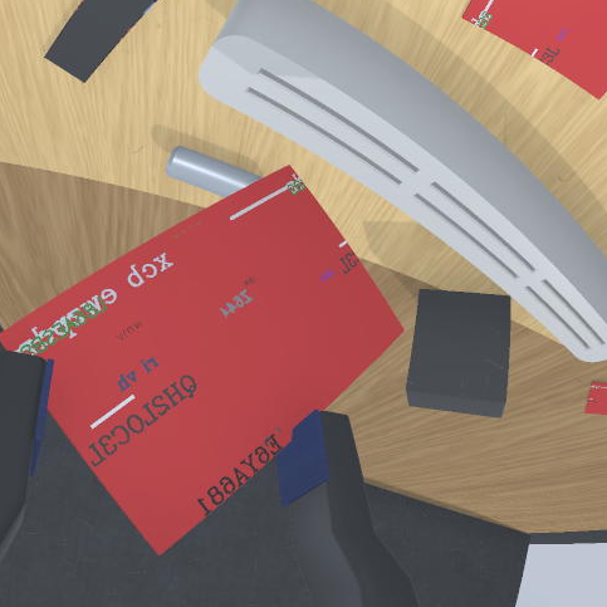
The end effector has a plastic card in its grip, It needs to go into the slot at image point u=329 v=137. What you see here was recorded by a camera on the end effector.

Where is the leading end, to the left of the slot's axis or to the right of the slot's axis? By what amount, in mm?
11.2 mm right

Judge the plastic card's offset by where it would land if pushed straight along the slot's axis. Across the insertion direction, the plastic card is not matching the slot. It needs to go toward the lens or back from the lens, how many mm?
Toward the lens, 7.1 mm.

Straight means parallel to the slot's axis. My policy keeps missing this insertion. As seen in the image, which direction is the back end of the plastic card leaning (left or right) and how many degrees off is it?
Left, 29 degrees

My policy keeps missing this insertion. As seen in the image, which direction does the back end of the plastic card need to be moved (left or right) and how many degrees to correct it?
Right, 29 degrees

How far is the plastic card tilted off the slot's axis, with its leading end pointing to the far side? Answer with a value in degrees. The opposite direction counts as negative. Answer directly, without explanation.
15

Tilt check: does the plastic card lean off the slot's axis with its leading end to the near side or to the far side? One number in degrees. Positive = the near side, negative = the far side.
-15

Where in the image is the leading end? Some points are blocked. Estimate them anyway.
(349, 246)

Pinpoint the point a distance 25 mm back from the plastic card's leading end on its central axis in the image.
(289, 290)

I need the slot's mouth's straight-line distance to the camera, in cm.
15.2 cm

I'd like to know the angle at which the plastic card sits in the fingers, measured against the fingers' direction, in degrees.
49

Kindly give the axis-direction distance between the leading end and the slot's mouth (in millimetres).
33.3

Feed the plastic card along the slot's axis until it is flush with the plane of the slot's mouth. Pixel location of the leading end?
(363, 162)

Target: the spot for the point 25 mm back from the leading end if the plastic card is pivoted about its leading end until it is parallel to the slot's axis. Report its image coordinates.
(333, 328)
